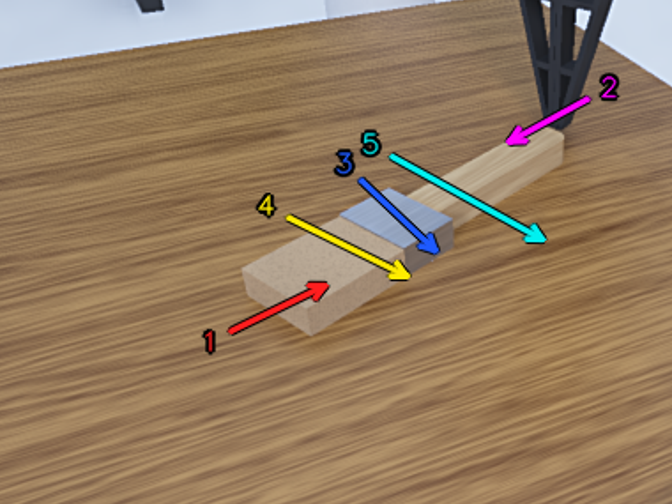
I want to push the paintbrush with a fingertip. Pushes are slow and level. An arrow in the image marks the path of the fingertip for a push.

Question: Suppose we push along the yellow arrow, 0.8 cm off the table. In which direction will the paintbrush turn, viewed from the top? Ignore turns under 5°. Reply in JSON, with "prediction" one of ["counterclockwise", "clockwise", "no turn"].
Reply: {"prediction": "counterclockwise"}
